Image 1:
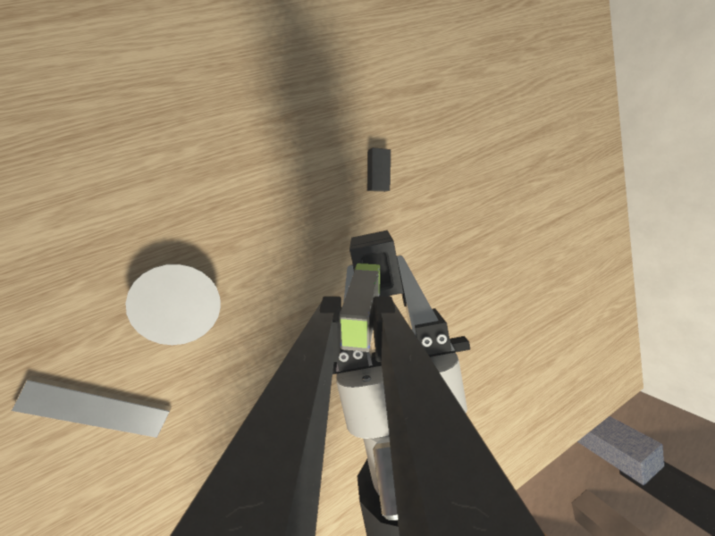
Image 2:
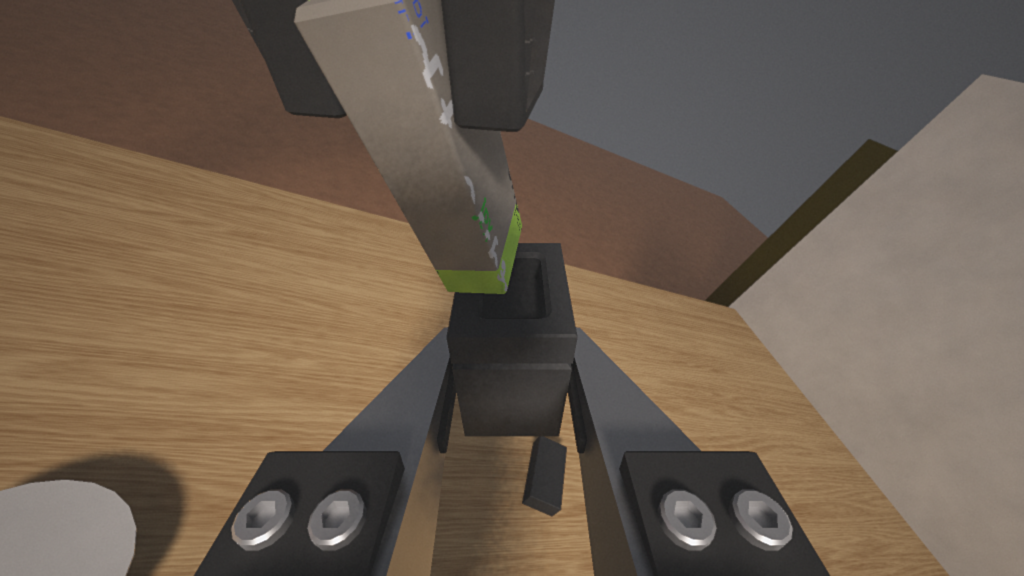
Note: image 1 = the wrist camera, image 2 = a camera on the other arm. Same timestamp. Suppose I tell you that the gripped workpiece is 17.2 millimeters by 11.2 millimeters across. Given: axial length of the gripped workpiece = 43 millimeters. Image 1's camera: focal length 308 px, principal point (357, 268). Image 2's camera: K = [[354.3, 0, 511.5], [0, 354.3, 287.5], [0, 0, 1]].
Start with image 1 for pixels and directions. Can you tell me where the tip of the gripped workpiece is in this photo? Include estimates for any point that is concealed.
(368, 278)
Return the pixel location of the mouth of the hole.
(376, 272)
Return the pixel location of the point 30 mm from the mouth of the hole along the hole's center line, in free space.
(380, 291)
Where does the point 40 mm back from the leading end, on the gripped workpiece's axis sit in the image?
(355, 330)
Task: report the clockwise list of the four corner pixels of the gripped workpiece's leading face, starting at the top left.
(358, 264), (378, 265), (378, 292), (359, 291)
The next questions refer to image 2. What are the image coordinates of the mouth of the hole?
(512, 281)
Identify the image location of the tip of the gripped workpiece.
(487, 258)
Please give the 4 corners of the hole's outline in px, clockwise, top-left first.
(483, 254), (540, 254), (547, 314), (476, 314)
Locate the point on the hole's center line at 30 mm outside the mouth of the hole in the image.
(512, 127)
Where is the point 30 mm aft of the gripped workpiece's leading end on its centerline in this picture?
(427, 100)
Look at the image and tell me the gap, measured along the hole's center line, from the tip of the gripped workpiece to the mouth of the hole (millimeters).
6 mm
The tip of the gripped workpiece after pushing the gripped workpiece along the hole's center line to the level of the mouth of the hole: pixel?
(488, 284)
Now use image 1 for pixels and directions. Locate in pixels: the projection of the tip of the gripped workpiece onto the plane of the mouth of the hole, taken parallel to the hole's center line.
(368, 275)
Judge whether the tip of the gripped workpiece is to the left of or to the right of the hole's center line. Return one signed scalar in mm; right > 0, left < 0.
-5
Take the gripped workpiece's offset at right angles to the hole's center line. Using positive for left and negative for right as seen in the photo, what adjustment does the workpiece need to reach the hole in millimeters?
-5 mm
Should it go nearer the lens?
Yes
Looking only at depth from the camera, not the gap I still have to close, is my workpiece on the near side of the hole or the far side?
It's on the far side.
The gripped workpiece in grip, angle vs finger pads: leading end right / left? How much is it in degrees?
right, 9 deg
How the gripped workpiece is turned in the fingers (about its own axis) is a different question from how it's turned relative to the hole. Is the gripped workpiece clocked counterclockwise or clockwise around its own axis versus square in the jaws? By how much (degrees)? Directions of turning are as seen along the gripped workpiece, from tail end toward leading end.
counterclockwise, 1 deg
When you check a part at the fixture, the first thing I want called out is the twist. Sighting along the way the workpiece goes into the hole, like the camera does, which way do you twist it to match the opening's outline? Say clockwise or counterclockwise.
counterclockwise
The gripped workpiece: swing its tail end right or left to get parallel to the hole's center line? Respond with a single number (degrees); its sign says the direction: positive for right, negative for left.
10
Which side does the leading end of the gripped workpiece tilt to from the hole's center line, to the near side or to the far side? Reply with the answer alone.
near side
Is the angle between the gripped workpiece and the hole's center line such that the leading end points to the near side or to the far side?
near side
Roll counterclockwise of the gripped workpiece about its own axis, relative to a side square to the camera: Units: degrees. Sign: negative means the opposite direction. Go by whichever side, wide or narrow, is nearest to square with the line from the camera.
12
